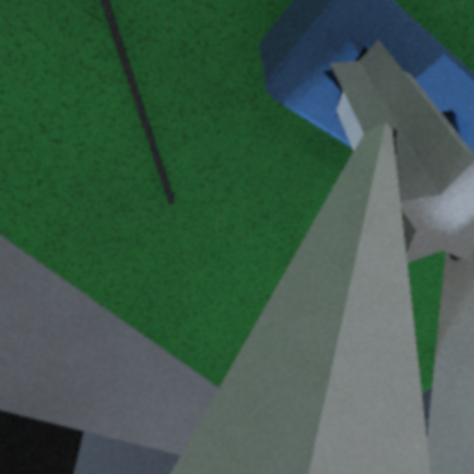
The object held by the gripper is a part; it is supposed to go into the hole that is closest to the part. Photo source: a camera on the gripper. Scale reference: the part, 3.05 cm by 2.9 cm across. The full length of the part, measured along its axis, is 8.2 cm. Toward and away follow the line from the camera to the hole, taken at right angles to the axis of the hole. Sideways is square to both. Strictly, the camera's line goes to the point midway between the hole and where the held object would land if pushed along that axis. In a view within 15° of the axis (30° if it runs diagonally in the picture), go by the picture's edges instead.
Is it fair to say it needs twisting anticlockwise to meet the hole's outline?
Yes

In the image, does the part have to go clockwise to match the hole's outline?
No.

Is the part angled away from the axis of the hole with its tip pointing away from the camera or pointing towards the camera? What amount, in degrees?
0°

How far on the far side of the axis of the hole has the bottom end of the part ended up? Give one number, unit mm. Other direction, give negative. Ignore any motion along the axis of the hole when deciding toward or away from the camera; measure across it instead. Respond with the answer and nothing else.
-2.8

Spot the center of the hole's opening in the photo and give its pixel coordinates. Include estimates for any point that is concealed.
[363, 84]

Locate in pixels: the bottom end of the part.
[368, 81]

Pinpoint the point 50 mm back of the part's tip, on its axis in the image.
[410, 151]

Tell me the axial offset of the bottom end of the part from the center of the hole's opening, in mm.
5.4 mm

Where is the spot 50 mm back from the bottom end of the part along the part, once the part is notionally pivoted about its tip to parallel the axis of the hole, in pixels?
[410, 151]

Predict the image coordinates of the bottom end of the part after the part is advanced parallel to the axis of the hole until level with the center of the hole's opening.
[365, 75]

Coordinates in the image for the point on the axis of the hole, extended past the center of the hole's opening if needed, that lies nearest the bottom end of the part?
[367, 90]

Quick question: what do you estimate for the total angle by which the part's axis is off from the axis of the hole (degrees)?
0°
